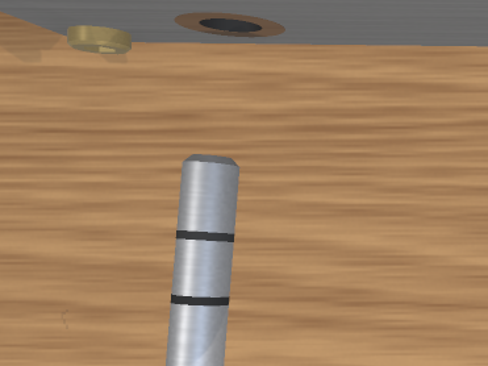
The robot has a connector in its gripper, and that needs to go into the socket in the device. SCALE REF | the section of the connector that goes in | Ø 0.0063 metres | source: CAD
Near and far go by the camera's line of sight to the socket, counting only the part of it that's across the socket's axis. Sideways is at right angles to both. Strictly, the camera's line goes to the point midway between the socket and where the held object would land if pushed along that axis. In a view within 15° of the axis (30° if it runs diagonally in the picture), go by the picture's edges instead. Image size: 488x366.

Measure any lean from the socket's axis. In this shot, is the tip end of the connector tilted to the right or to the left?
It's tilted to the right.
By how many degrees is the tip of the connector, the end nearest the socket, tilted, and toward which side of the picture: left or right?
4° to the right
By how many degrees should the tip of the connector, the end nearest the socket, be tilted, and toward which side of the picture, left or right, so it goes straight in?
4° to the left
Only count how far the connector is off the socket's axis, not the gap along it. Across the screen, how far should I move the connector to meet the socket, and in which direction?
2 mm to the right
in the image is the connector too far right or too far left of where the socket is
too far left
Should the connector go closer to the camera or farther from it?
Closer
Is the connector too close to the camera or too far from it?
Too far
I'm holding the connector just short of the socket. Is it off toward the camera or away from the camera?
It's off away from the camera.
